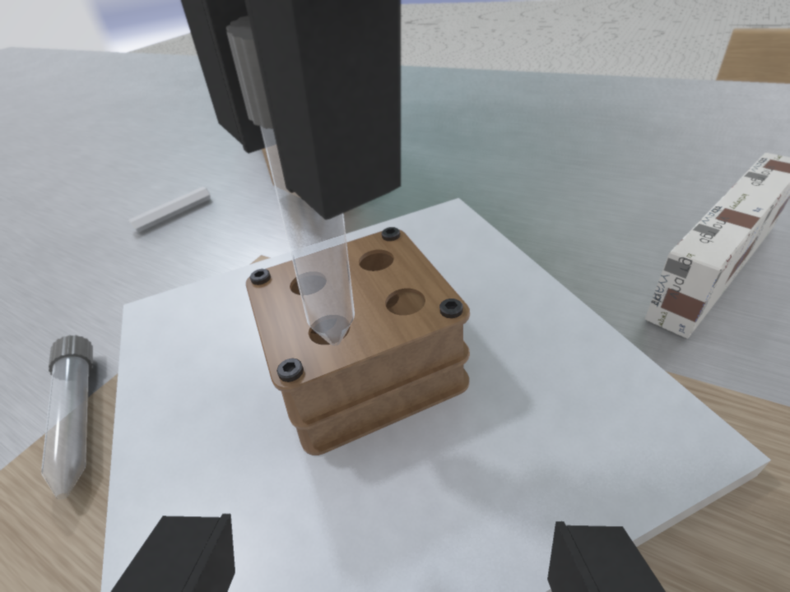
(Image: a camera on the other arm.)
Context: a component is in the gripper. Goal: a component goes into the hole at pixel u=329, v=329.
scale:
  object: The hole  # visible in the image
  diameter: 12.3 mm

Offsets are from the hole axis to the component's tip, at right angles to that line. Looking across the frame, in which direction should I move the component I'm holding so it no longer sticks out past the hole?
To the left.
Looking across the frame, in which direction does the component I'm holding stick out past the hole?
To the right.
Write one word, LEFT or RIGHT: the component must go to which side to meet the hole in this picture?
LEFT
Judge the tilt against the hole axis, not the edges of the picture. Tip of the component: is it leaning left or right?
Left.
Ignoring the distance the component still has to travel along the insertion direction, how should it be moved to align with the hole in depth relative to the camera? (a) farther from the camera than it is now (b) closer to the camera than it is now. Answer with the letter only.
a
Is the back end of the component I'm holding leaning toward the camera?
Yes.
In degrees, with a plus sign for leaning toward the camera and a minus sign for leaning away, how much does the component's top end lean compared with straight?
+7°
